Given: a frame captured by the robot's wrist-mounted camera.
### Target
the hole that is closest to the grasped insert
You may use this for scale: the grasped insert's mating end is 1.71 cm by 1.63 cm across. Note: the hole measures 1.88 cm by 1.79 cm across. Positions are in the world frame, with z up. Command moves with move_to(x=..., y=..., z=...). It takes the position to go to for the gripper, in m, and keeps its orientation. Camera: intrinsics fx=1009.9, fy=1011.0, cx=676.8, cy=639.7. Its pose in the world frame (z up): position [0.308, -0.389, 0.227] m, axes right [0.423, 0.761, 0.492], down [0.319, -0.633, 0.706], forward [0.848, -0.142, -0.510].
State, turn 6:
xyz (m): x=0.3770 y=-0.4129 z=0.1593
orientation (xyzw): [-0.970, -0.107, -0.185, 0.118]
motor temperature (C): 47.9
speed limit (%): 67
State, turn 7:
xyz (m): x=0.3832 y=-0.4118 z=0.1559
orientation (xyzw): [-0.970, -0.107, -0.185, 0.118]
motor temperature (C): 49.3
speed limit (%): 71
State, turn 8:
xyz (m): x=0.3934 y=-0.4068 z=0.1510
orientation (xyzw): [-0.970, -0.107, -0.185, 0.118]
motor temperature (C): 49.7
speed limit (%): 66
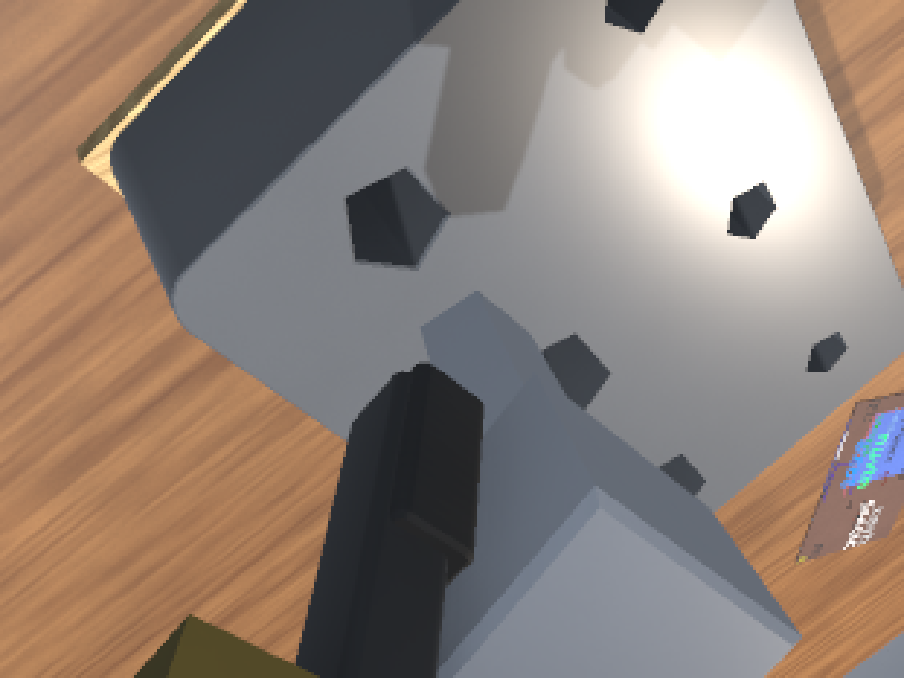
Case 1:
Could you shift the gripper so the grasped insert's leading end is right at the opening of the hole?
move_to(x=0.3934, y=-0.4059, z=0.1122)
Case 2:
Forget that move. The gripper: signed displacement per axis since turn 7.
x=0.0102 y=0.0050 z=-0.0049
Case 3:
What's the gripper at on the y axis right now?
-0.4068 m
